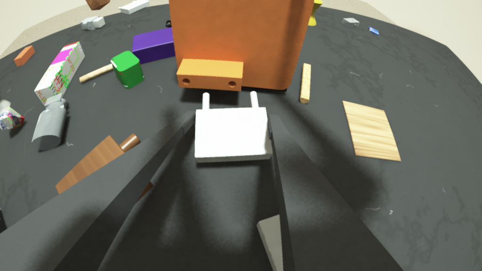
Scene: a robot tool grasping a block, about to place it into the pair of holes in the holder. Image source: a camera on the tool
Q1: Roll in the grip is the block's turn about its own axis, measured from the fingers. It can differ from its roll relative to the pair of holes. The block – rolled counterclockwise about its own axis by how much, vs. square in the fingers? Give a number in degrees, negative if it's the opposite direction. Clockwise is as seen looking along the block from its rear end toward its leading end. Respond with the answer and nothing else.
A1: -5

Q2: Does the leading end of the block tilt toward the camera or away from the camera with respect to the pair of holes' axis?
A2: toward

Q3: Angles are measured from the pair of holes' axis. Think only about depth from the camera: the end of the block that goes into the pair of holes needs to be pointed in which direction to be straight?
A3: Away from the camera

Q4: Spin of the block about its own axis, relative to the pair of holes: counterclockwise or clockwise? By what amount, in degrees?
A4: counterclockwise, 1°

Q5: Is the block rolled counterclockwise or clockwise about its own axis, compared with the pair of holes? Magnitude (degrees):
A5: counterclockwise, 1°

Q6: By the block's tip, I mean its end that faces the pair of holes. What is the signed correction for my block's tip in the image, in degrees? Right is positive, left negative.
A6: 9°

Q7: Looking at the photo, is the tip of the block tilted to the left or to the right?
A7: To the left.

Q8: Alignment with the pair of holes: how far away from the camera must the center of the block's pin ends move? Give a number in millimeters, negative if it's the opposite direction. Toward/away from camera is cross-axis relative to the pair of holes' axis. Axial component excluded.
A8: -2.1

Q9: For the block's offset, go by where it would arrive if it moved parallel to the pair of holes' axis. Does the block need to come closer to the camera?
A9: Yes.
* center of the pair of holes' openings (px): (208, 82)
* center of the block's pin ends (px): (229, 93)
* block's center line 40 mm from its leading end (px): (233, 151)
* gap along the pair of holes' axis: 4.4 mm
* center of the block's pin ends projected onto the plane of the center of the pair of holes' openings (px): (230, 88)
